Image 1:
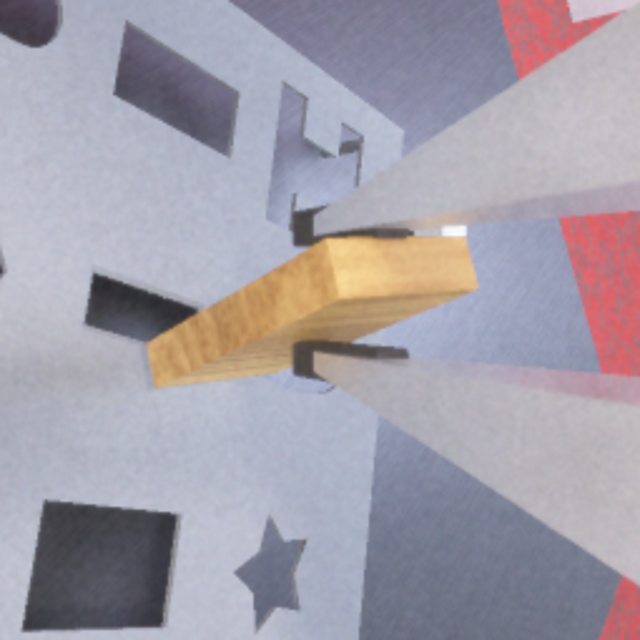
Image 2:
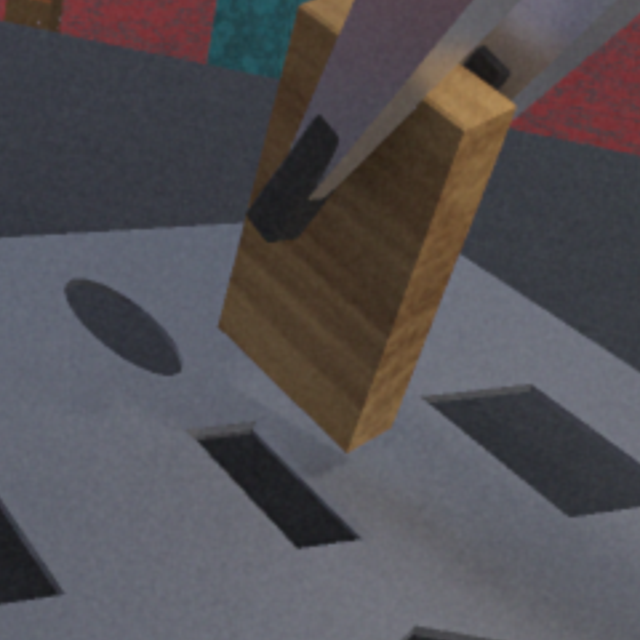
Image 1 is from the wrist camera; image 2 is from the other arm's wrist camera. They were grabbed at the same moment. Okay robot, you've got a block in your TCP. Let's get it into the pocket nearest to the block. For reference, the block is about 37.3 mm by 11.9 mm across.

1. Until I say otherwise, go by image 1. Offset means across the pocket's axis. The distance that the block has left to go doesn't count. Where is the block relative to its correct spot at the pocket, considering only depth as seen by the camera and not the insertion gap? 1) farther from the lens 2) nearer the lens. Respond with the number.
1
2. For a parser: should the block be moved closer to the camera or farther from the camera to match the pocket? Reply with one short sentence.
It should be moved closer to the camera.
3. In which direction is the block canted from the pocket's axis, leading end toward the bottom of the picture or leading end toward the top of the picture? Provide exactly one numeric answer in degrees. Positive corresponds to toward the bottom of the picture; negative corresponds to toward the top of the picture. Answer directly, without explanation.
13
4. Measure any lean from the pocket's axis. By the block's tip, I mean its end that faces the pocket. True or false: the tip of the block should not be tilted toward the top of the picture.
False
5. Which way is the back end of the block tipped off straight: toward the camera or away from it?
The back end is tipped toward the camera.
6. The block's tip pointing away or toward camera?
away
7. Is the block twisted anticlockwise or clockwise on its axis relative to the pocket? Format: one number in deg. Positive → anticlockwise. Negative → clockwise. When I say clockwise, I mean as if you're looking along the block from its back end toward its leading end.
15
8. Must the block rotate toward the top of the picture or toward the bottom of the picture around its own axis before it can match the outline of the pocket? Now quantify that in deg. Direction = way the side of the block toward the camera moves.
15° up
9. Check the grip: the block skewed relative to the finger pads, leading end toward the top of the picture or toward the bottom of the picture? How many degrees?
17° down
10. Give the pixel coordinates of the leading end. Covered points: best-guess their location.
(212, 359)
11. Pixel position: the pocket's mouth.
(147, 315)
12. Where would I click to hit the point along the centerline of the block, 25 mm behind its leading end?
(260, 336)
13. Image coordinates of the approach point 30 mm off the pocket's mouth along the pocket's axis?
(229, 310)
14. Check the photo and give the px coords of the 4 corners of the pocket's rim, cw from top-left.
(95, 271), (200, 308), (194, 355), (86, 324)
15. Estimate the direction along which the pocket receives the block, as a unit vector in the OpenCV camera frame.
[-0.78, 0.06, 0.62]
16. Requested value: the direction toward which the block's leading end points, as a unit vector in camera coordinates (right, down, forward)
[-0.55, 0.29, 0.79]
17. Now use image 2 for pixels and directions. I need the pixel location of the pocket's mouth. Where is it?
(274, 481)
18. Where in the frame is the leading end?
(301, 378)
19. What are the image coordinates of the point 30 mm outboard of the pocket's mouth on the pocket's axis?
(302, 342)
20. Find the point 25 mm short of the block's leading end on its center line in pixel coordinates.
(329, 291)
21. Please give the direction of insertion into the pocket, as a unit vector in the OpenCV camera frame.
[-0.09, 0.93, 0.37]
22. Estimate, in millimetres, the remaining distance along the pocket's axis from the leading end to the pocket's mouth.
15.3 mm
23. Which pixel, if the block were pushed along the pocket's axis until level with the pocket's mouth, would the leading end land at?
(288, 445)
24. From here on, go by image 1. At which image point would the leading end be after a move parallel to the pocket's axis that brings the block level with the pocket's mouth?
(172, 360)
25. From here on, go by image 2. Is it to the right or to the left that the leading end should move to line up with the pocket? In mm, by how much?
1.2 mm left
